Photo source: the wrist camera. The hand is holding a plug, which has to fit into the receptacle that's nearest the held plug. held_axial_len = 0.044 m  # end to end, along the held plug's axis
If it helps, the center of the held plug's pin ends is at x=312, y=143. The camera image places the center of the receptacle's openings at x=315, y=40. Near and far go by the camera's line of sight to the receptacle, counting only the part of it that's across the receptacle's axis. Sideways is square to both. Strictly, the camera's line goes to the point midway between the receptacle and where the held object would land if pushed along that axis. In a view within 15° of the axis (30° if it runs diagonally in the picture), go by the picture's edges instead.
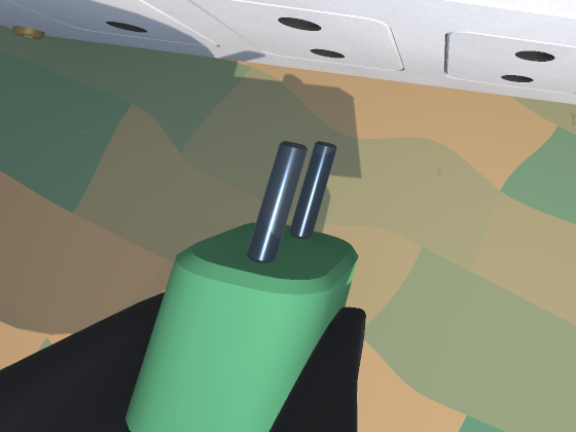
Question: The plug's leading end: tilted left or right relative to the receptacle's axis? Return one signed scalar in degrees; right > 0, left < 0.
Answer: 6

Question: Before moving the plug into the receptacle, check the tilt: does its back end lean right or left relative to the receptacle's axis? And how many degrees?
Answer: Left, 6°

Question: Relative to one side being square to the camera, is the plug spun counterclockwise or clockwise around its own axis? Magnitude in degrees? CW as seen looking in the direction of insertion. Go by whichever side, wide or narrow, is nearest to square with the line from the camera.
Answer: Counterclockwise, 16°

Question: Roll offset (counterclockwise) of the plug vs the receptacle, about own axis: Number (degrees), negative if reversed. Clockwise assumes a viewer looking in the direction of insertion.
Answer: 2

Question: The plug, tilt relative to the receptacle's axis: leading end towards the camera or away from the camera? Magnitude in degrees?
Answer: Towards, 6°

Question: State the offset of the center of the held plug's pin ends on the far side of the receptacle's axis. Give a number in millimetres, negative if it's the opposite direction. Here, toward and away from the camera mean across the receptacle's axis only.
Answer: 6.2

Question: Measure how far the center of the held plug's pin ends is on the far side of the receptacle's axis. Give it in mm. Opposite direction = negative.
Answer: 6.2
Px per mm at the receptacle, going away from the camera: 1.3
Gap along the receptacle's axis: 17.3 mm
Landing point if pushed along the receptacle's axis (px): x=329, y=50
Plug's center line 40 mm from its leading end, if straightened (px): x=268, y=385
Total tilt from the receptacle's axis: 8°
